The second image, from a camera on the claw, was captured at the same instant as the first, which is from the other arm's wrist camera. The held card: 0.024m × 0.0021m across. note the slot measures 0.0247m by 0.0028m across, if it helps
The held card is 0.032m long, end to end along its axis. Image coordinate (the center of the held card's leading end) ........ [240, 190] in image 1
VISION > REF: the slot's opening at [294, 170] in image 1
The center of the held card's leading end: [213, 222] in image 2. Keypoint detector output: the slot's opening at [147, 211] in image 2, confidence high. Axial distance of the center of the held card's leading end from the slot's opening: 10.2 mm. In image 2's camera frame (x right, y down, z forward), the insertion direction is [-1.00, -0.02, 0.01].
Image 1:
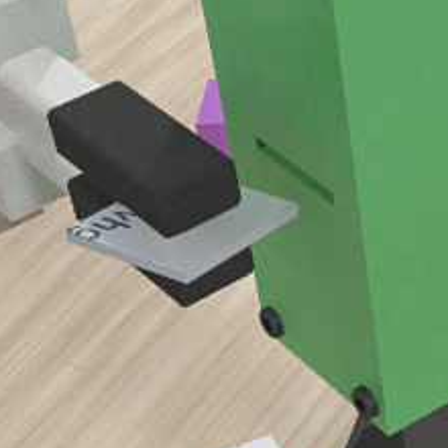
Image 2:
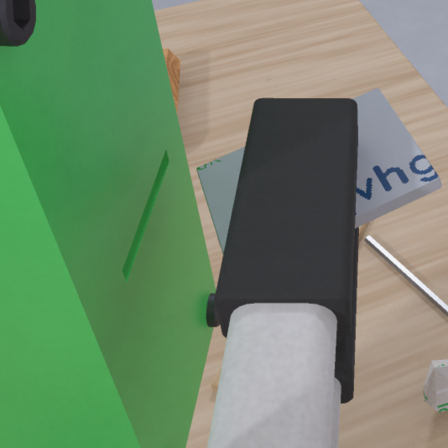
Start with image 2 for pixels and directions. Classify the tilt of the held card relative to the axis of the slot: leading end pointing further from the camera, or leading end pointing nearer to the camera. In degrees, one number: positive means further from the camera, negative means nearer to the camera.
-7
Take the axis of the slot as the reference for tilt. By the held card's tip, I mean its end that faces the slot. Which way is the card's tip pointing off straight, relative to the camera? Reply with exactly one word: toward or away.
toward
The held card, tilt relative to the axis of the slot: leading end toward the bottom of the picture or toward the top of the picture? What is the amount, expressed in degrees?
Down, 26°
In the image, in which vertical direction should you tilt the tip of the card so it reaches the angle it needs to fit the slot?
Up
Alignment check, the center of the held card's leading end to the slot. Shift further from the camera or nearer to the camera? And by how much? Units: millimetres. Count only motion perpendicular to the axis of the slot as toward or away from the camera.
Further, 1.0 mm
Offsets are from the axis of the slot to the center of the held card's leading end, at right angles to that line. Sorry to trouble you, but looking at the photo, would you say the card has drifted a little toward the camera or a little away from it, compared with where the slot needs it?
toward
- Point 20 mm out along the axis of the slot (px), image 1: [197, 216]
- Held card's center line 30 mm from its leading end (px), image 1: [132, 252]
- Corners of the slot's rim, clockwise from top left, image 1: [255, 136], [333, 193], [334, 206], [257, 149]
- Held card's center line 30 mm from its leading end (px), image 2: [396, 139]
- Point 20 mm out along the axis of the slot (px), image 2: [281, 214]
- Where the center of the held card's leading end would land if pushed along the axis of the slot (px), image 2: [145, 220]
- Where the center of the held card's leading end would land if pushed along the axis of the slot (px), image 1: [289, 167]
